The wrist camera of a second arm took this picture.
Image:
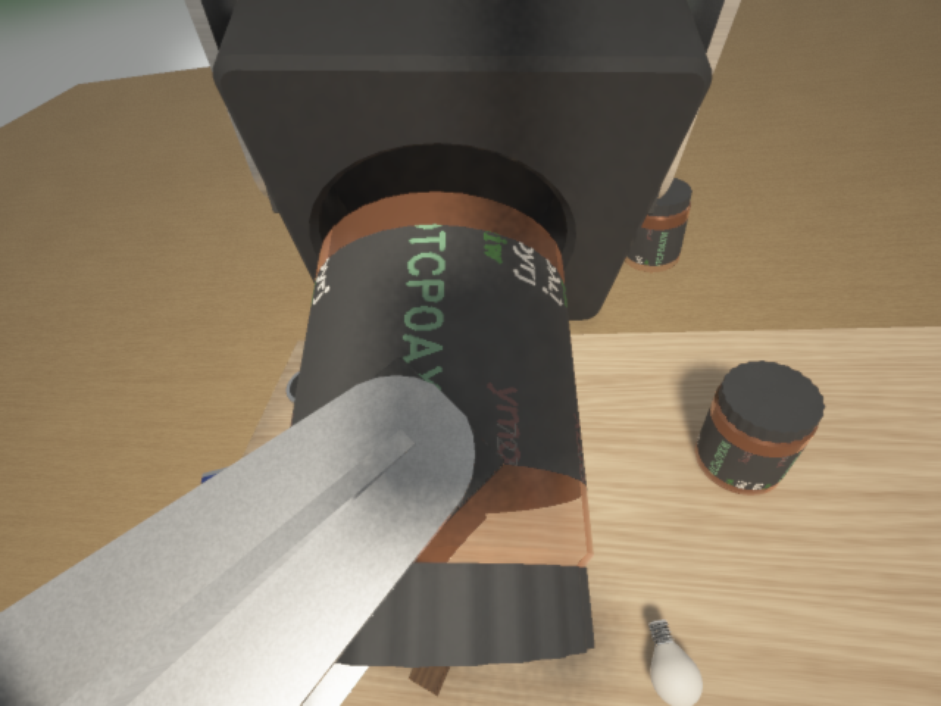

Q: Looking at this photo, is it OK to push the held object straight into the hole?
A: Yes. It's lined up and straight, so guide it straight in.
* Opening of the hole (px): (444, 251)
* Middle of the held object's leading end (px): (443, 273)
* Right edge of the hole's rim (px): (564, 255)
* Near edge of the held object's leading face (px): (444, 192)
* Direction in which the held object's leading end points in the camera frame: [0.00, -0.90, 0.44]
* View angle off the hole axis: 52°
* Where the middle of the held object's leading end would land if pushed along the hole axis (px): (443, 251)
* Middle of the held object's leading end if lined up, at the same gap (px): (443, 273)
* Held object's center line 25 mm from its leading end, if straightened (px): (441, 363)
